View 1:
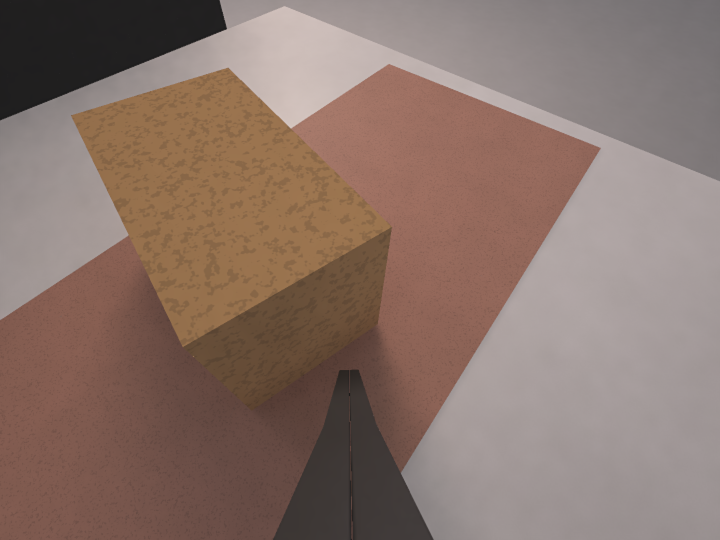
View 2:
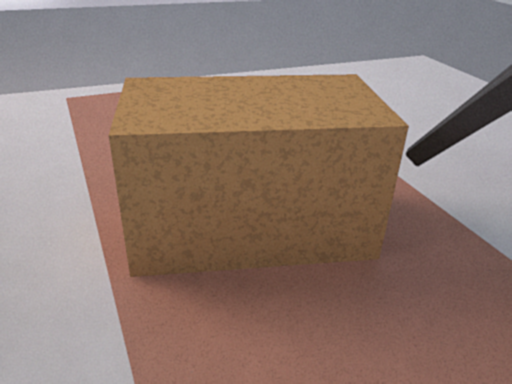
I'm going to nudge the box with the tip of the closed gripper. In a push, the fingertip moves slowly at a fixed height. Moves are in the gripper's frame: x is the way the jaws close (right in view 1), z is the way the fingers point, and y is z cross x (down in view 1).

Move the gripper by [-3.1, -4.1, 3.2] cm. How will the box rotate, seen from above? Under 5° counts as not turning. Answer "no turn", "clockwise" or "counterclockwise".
no turn

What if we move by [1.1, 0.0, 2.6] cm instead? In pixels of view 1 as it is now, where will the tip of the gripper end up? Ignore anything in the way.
[370, 362]

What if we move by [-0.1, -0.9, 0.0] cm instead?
[346, 362]
